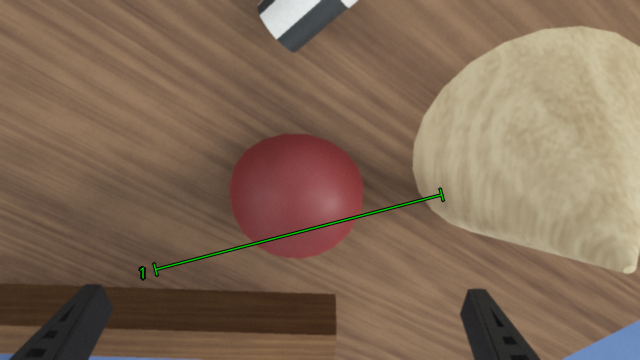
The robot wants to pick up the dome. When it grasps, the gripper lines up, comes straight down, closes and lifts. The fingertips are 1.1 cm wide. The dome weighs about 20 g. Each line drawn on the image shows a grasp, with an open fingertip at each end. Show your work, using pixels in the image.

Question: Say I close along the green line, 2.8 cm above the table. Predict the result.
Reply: Open fingertips: (155, 269) and (441, 194)
Way in: clear.
Between the pads: nothing. They close 0.2 cm short of it.
Answer: The fingers miss it, and close on air.
